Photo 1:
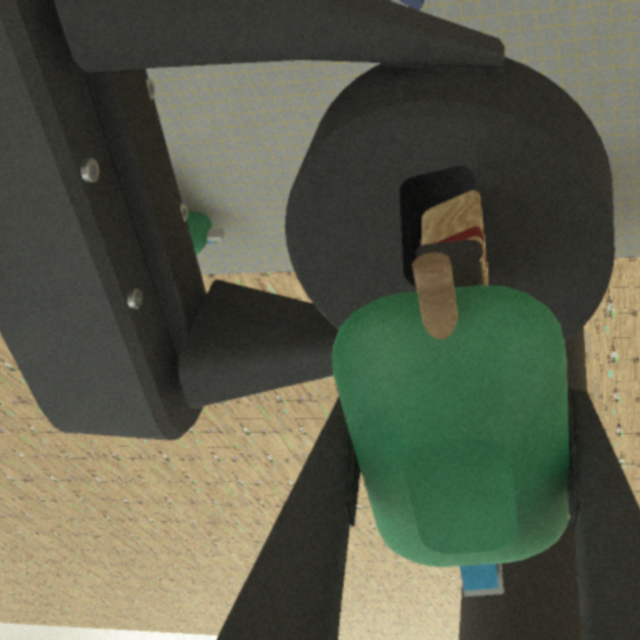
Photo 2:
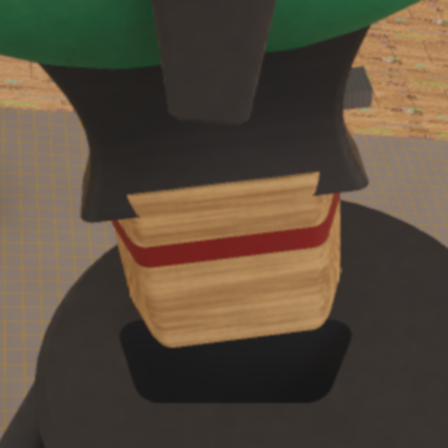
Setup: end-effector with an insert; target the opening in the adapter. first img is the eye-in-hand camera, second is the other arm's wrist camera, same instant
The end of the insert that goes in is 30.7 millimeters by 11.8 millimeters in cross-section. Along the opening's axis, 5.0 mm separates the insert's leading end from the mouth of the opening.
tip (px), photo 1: (457, 256)
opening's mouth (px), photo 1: (437, 236)
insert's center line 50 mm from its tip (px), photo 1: (461, 427)
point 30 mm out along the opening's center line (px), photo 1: (417, 332)
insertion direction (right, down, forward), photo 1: [0.10, -0.73, 0.68]
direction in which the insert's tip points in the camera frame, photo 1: [-0.02, -0.69, 0.72]
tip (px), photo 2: (239, 311)
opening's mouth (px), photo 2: (234, 359)
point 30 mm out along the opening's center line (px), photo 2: (223, 200)
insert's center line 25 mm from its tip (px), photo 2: (220, 158)
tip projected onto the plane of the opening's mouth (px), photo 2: (241, 334)
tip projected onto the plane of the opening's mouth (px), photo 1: (460, 241)
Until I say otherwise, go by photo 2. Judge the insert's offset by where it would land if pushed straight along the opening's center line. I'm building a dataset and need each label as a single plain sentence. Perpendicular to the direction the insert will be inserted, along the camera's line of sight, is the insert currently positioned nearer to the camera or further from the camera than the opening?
It is positioned further from the camera.
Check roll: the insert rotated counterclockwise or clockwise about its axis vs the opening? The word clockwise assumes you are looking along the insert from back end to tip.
counterclockwise
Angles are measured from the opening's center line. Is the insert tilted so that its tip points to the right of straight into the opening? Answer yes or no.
yes
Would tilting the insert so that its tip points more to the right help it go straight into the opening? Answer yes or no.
no
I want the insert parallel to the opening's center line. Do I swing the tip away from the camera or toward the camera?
away
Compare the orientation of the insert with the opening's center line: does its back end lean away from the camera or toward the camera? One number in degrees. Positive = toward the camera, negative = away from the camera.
-7
